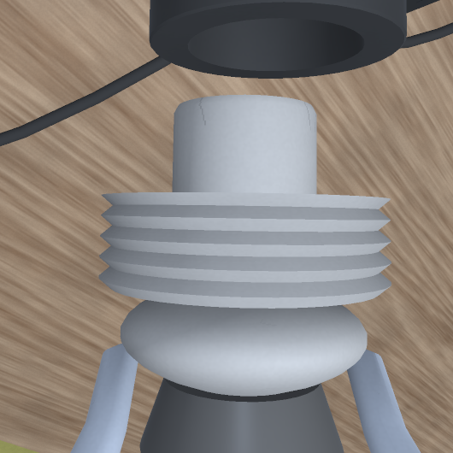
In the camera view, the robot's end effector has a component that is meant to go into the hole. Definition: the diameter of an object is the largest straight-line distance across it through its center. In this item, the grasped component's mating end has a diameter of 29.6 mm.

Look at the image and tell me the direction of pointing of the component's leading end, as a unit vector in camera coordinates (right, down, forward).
[0.02, -1.00, 0.09]
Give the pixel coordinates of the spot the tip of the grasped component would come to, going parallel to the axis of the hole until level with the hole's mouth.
[245, 69]
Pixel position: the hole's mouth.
[274, 48]
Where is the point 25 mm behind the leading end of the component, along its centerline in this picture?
[243, 229]
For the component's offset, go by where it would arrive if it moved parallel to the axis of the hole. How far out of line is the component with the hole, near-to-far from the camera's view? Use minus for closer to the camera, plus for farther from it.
+14.5 mm
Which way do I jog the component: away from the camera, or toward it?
toward
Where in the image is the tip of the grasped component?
[244, 109]
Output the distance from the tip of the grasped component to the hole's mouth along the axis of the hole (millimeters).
8.5
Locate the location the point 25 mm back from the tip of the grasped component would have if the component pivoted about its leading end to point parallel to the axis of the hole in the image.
[243, 229]
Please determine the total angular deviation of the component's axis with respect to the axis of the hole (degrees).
0
